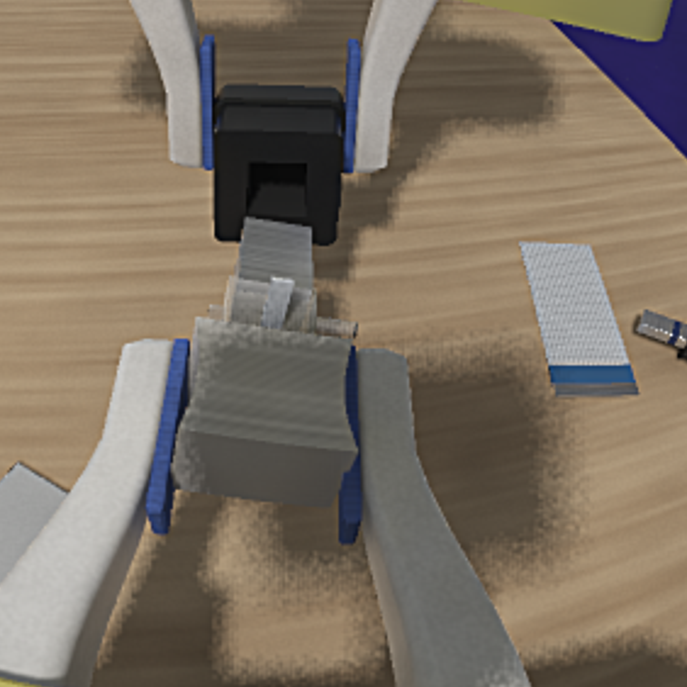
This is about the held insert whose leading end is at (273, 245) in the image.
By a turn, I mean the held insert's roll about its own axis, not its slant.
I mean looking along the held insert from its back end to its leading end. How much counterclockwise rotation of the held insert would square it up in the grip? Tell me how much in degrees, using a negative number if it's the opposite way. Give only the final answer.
9.3
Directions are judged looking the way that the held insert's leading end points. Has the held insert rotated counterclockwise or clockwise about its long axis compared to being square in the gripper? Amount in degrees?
Clockwise, 9.3°
